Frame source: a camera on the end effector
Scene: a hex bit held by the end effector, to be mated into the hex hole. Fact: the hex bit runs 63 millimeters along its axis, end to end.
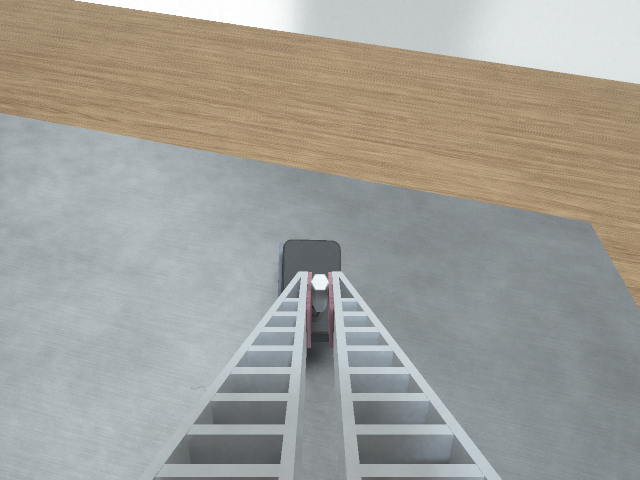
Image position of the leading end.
[319, 306]
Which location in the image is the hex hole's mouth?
[314, 310]
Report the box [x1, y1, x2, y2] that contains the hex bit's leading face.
[313, 300, 326, 311]
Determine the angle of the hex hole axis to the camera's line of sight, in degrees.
6.6 deg
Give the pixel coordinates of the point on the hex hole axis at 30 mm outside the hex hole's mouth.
[320, 306]
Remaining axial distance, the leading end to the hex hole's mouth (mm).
Unclear when looking along the axis: probably 12 to 34 mm. A side view would help.
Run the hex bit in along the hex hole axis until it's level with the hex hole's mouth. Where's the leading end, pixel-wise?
[316, 308]
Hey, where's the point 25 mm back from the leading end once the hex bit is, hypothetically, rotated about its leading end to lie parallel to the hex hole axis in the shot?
[326, 301]
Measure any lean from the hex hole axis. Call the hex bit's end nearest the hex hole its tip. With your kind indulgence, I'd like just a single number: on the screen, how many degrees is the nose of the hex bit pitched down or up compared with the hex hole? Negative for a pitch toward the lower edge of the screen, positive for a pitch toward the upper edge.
-2.5°
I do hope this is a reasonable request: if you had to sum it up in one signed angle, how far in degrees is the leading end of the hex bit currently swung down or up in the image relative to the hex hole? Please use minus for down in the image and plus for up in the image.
-2.5°
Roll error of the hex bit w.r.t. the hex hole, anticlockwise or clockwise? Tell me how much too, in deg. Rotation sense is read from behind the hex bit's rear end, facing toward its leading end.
0.0 deg
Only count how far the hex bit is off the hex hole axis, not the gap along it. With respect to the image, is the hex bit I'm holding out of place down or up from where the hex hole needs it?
up
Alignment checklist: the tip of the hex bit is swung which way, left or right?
right
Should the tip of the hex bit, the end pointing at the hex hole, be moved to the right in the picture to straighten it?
No
